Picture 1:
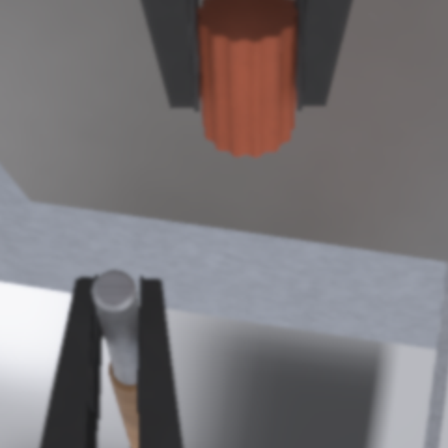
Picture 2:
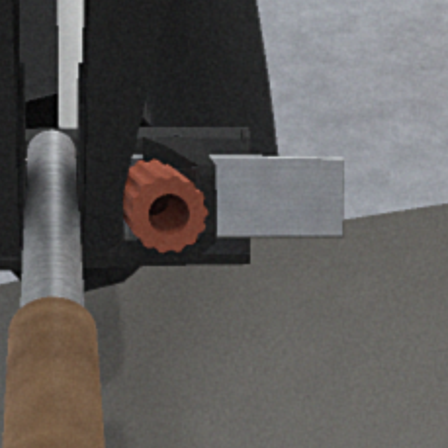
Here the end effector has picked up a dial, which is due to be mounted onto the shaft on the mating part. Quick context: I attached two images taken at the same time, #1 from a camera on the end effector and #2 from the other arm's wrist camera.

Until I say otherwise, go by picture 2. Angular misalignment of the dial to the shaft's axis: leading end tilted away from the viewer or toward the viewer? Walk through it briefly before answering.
Leading end at (169, 214)
20 mm back along its center line: (150, 195)
If it were straight, that would be at (158, 168)
The difference has a component of 24.8 px away from the viewer
At about 4.56 px/mm, that's 24.8 / 4.56 = 5.4 mm
Its tail end leans asin(5.4 / 20) = 16° that way, so its leading end points toward the viewer
=> toward
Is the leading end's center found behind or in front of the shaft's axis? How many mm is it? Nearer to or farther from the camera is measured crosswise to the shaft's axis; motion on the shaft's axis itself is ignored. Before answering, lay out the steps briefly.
Picture 2: leading end at (169, 214), shaft at (51, 150)
Picture 1: leading end at (248, 125), shaft at (114, 289)
Let g be the gap along the axis, d the offset away from picture 2's camera, and s the offset to the right in picture 2
s ≈ 17.6 mm
In picture 2 it looks -11.4 mm out along the axis: 0.4 g - 0.91 d + 0.13 s = -11.4
In picture 1 it looks 20.7 mm out along the axis: 0.35 g + 0.87 d - 0.34 s = 20.7
Solving: g = 18.6 mm, d = 23.2 mm
=> 23.2 mm behind
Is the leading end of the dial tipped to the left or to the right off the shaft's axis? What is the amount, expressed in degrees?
6° right
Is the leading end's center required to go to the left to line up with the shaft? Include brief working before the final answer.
Leading end at (169, 214), shaft at (51, 150)
Gap along the axis ≈ 18.5 mm
Pushed straight on, it lands at (180, 266)
Its miss has a component of 112.9 px to the right
Scale that way ≈ 6.41 px/mm
Offset = 112.9 / 6.41 = 17.6 mm
=> yes
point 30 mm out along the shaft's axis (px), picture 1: (99, 211)
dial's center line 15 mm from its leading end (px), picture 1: (247, 49)
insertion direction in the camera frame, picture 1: [-0.09, 0.35, 0.93]
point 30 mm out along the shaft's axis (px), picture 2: (51, 84)
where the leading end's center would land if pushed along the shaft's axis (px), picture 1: (241, 179)
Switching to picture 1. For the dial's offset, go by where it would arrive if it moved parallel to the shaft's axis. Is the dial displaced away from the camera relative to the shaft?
Yes
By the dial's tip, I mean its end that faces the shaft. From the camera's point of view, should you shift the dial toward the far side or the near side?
The near side
